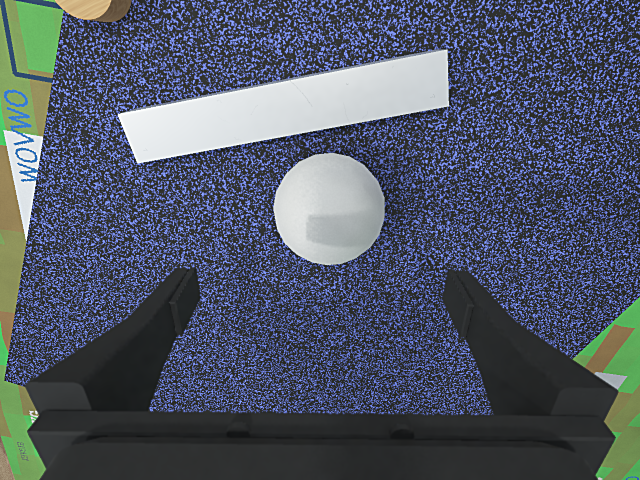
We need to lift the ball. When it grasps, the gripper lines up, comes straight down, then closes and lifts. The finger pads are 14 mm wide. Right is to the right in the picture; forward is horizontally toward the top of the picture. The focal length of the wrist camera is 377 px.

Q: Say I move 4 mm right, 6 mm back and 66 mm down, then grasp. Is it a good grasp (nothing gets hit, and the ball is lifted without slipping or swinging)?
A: No.

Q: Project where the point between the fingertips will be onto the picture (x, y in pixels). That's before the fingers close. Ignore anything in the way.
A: (329, 226)
